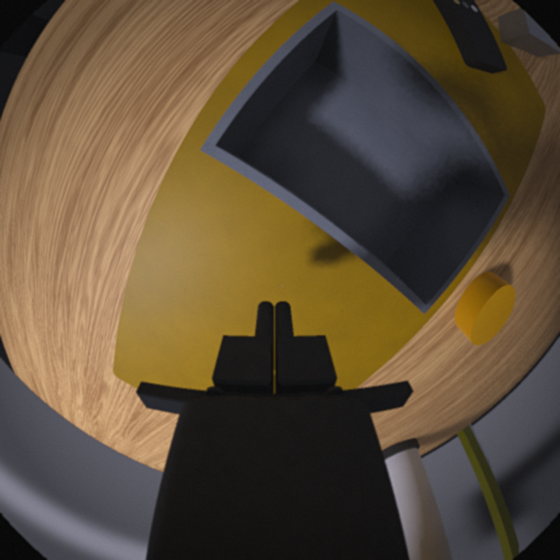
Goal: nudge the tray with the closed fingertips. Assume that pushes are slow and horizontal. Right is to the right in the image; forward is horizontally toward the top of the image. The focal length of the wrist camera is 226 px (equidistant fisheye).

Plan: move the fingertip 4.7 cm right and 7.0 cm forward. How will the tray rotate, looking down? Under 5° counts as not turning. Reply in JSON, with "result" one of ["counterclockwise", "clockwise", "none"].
{"result": "none"}
